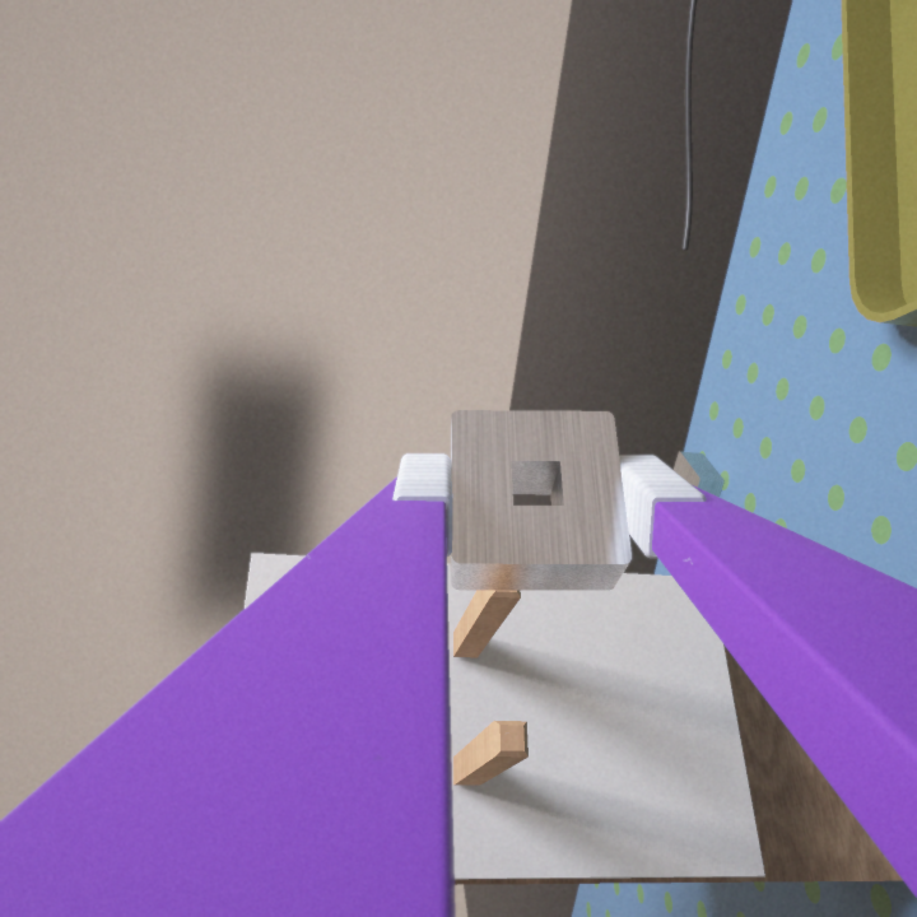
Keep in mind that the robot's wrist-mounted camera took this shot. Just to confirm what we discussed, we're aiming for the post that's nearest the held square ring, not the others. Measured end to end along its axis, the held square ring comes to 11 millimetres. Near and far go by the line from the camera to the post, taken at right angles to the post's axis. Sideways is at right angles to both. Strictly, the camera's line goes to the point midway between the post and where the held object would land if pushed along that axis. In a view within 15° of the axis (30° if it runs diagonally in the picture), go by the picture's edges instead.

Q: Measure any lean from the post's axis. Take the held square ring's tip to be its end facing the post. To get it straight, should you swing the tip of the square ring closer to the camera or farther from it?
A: closer
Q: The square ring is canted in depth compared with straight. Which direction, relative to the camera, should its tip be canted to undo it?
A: Toward the camera
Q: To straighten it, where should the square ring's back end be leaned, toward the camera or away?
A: It should be leaned away from the camera.
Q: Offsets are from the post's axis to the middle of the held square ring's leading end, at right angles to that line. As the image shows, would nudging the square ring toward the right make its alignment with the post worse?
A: No
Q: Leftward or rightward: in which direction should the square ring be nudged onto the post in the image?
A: Rightward
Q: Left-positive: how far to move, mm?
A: -2.6 mm
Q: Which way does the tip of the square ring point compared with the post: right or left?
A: Right
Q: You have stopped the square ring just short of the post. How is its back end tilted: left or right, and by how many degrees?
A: Left, 7°
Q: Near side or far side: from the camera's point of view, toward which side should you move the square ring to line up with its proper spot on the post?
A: Far side
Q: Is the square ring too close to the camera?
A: Yes.
